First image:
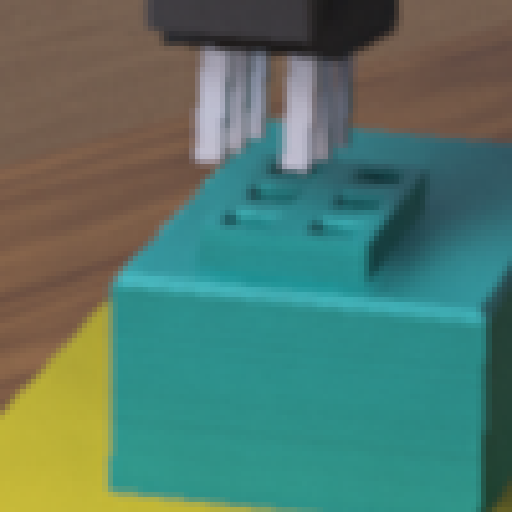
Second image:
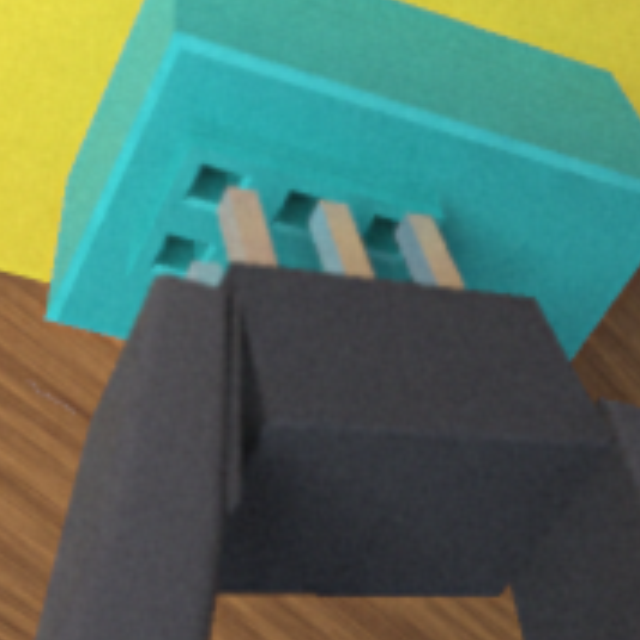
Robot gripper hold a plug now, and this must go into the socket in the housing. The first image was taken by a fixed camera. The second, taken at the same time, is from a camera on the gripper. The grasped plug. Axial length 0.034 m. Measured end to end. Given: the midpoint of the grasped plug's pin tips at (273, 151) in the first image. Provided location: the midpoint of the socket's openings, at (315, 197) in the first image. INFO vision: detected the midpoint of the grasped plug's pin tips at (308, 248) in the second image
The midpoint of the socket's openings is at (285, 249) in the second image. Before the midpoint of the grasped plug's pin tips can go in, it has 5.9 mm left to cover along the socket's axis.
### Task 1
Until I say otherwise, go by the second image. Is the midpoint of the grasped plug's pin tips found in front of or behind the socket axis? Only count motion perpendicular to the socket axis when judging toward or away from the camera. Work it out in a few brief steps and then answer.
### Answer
The second image: leading end at (308, 248), socket at (285, 249)
The first image: leading end at (273, 151), socket at (315, 197)
Let g be the gap along the axis, d the offset away from the second image's camera, and s the offset to the right in the second image
s ≈ 3.0 mm
In the second image it looks 0.3 mm out along the axis: 0.69 g + 0.72 d - 0.01 s = 0.3
In the first image it looks -5.8 mm across the axis (right is positive): 0.96 d - 0.26 s = -5.8
Solving: g = 5.9 mm, d = -5.2 mm
Final answer: in front
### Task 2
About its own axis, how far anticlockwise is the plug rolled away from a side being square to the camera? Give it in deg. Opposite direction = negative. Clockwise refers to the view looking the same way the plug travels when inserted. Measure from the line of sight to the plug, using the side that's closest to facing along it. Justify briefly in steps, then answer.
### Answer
Across its leading end, its midline runs from (205, 235) to (405, 261)
Square to the camera, that would run from (202, 285) to (414, 212)
So it's rolled about 35° clockwise
Final answer: -35
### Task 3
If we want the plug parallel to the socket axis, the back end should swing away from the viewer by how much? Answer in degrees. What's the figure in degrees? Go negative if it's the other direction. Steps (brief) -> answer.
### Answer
If it were straight, the plug would be seen about 44° from end-on
It's seen about 50° from end-on
Its back end leans 50 - 44 = 6° away from the viewer, so its leading end points toward the viewer
Final answer: -6
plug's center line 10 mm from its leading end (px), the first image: (278, 79)
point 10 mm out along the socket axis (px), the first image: (317, 127)
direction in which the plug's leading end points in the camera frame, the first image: [-0.07, 0.99, 0.13]
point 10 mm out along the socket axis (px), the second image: (292, 309)
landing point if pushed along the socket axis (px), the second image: (303, 215)
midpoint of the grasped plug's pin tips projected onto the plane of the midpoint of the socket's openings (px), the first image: (273, 192)
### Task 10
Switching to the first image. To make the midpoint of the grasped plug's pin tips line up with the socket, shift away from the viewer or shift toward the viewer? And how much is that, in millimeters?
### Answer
toward, 1.5 mm
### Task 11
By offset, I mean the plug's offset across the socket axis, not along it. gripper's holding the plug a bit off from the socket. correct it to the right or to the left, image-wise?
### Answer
to the right
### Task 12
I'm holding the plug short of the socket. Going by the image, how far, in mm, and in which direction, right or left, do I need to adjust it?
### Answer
5.8 mm, right
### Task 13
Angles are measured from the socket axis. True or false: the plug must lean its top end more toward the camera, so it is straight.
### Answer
True
